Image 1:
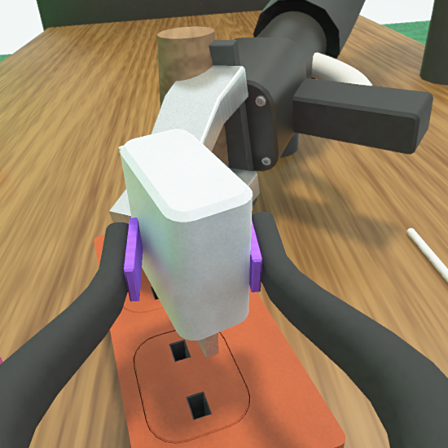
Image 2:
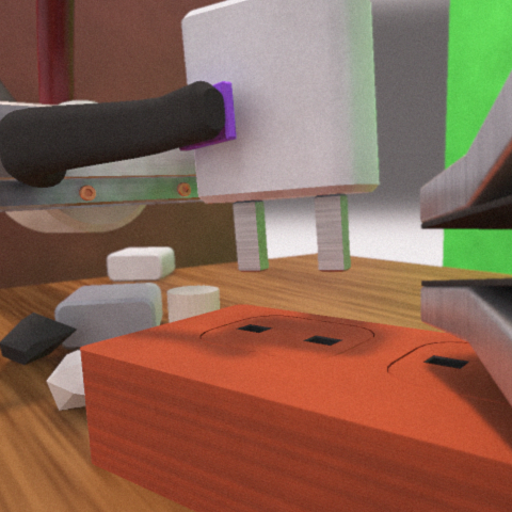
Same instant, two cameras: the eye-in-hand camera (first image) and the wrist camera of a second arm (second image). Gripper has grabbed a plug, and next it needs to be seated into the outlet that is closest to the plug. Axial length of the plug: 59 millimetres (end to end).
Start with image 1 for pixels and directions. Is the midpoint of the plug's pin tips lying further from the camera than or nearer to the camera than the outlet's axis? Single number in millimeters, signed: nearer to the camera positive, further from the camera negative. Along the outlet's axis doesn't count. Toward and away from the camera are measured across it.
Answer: -6.5

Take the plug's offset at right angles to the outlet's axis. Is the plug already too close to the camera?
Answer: No

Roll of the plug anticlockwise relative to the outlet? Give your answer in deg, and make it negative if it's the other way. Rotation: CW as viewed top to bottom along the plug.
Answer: 8

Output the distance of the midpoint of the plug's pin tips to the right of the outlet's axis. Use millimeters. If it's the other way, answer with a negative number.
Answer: 3.3

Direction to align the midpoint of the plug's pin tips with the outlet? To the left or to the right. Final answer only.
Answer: left

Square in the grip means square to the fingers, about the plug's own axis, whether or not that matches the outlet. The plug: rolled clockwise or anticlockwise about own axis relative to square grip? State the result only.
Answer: anticlockwise

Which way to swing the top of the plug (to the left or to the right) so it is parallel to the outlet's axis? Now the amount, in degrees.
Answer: 1° left

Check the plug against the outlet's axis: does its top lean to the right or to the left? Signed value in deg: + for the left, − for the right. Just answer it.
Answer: -1

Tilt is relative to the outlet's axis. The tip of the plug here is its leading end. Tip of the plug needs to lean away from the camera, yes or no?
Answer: No

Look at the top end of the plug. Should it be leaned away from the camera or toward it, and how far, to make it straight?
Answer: Away from the camera, 3 degrees

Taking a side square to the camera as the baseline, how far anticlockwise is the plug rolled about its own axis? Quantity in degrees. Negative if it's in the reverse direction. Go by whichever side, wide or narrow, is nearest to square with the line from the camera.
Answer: 21
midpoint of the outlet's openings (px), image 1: (188, 376)
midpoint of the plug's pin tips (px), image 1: (192, 323)
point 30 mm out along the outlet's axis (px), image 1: (180, 311)
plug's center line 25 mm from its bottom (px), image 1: (188, 266)
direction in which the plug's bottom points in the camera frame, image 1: [0.05, 0.82, 0.58]
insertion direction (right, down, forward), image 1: [0.07, 0.84, 0.53]
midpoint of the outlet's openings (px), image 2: (287, 334)
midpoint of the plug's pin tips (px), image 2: (292, 271)
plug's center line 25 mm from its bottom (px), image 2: (285, 163)
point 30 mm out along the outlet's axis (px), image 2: (284, 216)
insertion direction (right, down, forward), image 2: [0.02, 0.98, 0.19]
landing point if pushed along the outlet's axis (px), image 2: (294, 341)
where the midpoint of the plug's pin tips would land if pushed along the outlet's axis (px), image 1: (196, 358)
